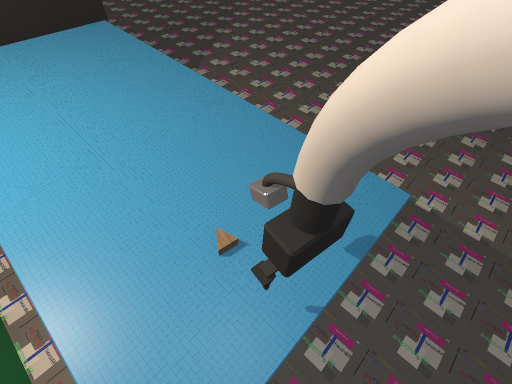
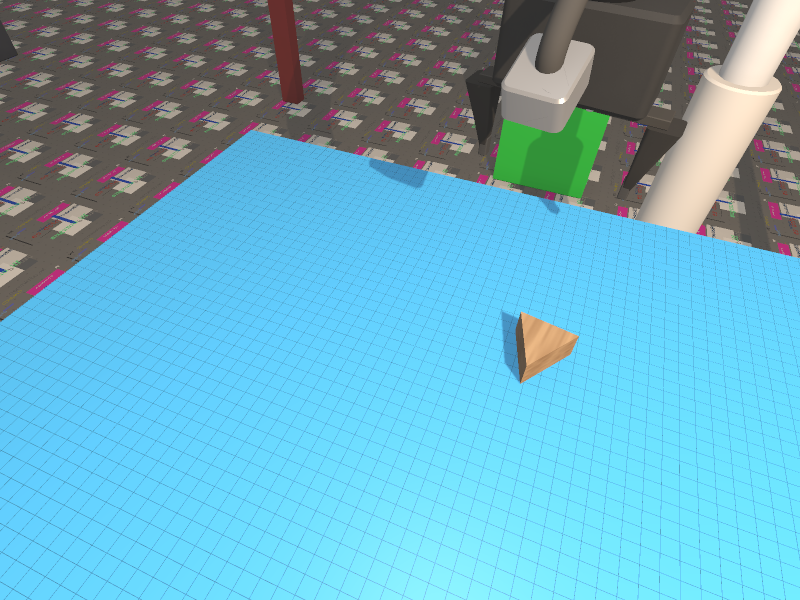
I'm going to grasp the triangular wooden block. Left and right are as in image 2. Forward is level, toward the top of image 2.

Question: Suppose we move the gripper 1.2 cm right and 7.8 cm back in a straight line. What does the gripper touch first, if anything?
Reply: Nothing
